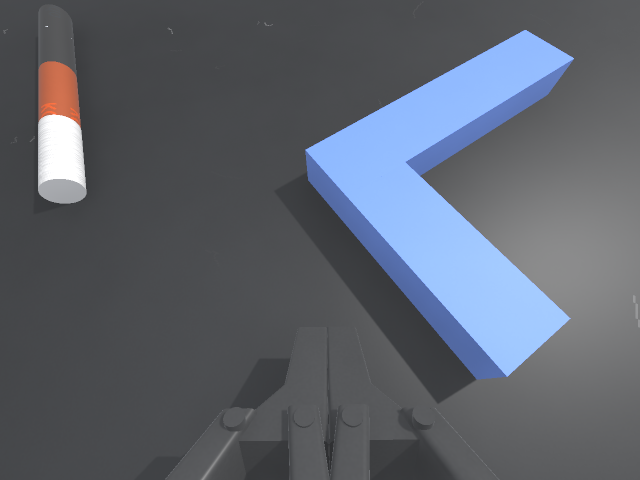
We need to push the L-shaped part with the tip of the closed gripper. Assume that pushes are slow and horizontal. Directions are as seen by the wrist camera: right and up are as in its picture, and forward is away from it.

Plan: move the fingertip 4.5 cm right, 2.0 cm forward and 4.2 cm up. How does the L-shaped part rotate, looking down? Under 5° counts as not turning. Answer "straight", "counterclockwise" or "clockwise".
counterclockwise

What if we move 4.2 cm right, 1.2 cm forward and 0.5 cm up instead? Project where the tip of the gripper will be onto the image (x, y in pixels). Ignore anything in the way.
(441, 328)
